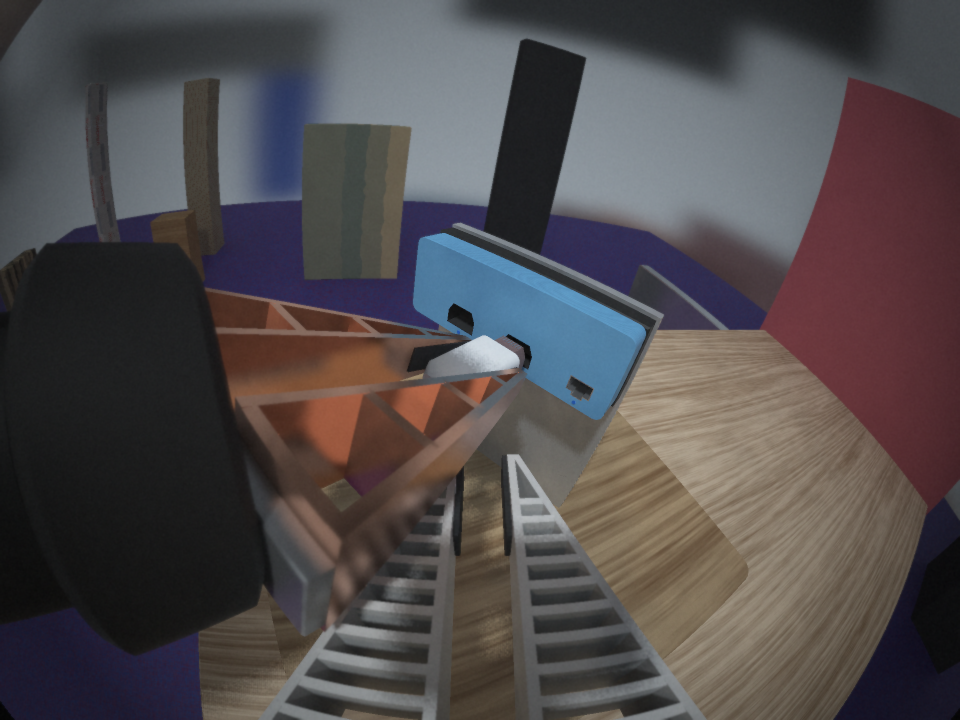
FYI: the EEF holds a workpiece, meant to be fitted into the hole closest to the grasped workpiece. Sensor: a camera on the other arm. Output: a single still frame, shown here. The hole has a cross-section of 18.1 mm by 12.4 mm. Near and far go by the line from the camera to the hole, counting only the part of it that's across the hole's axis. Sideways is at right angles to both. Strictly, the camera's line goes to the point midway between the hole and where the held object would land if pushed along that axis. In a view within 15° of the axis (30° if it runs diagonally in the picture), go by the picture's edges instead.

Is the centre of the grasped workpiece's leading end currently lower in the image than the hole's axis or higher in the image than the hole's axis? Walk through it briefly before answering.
Tip at (510, 350), hole at (516, 350)
Gap along the axis ≈ 3.7 mm
Pushed straight in, it lands at (515, 348)
Its miss has a component of 2.5 px toward the top of the picture
Scale that way ≈ 2.0 px/mm
Offset = 2.5 / 2.0 = 1.2 mm
Answer: higher
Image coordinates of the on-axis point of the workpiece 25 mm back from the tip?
(478, 369)
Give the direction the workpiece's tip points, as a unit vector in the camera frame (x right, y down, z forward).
[0.64, -0.33, 0.69]
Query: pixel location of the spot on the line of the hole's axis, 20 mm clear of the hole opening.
(492, 366)
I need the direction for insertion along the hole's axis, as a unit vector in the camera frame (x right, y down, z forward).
[0.62, -0.36, 0.70]
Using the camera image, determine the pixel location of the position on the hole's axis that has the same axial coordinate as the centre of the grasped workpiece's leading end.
(511, 353)
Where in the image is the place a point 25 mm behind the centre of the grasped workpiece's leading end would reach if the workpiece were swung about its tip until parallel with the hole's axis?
(479, 371)
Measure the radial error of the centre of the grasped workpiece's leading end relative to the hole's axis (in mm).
1.3 mm
